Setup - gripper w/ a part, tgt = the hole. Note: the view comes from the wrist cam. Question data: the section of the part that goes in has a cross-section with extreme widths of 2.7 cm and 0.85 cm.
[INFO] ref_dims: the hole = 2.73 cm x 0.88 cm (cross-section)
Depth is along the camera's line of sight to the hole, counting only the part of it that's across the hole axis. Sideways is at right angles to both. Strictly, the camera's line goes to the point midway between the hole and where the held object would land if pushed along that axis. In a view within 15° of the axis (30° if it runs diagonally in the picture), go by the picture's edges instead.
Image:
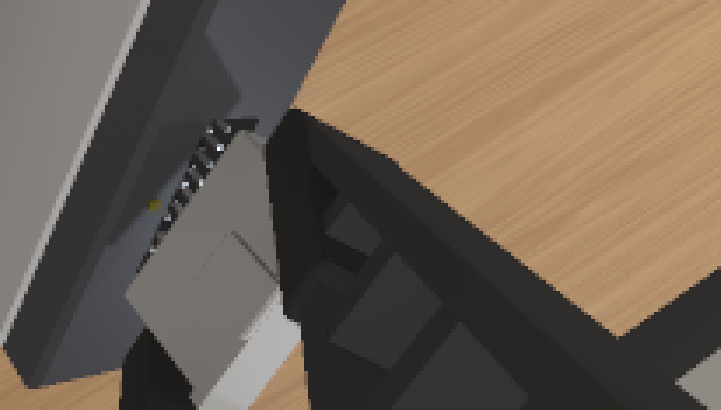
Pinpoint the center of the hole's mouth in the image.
(195, 199)
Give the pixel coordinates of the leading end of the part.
(200, 219)
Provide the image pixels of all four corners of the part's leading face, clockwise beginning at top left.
(239, 127), (280, 142), (165, 303), (121, 295)
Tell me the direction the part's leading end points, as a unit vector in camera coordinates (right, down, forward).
[-0.53, -0.55, 0.65]
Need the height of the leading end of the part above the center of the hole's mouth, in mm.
4.8 mm
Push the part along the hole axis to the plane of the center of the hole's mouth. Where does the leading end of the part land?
(181, 194)
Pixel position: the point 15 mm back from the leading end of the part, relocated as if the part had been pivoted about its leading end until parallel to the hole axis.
(267, 301)
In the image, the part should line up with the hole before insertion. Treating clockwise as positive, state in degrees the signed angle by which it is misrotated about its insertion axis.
+17°
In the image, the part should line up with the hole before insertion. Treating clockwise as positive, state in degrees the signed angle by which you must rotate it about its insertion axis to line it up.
-17°
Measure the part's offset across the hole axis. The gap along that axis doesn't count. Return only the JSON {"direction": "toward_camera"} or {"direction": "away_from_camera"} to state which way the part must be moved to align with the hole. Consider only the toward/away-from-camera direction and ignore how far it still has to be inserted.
{"direction": "away_from_camera"}
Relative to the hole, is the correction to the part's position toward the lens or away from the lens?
Away from the lens
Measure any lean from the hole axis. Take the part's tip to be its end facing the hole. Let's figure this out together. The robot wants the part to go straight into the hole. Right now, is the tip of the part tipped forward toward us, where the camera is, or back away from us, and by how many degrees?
Back away from us, 5 degrees.
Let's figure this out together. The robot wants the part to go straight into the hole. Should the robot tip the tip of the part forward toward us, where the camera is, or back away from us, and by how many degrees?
Forward toward us, 5 degrees.
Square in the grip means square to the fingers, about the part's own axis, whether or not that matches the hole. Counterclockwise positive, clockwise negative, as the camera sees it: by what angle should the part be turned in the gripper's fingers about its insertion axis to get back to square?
7°
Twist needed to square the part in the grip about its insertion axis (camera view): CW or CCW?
CCW
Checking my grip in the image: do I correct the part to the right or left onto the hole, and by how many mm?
Right, 1.1 mm
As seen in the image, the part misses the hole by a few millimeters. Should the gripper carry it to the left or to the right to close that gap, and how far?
To the right, 1.1 mm
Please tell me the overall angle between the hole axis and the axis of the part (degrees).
5°
